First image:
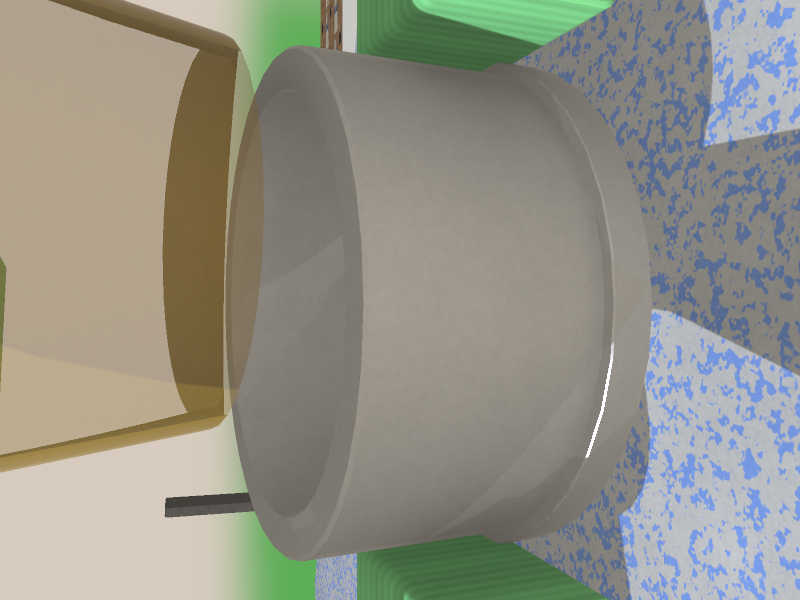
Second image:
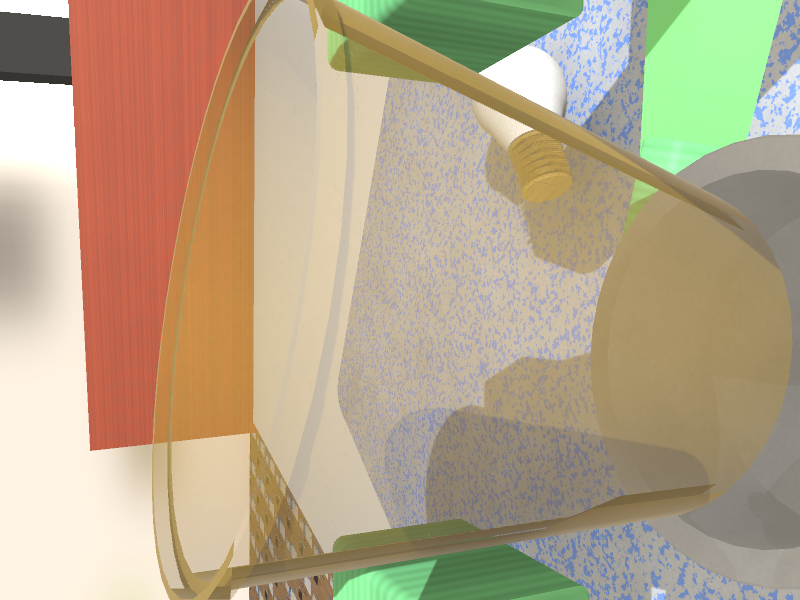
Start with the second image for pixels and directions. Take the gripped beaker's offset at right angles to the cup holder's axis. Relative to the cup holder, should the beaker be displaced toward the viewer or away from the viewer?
Toward the viewer
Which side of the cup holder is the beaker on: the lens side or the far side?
the far side
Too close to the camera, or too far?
Too far.
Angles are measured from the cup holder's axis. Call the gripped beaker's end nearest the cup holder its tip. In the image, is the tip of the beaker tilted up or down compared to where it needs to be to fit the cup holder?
down
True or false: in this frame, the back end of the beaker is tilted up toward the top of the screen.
True
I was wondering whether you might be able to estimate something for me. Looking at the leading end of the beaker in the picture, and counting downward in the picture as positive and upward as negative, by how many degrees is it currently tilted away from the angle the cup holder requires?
+4°
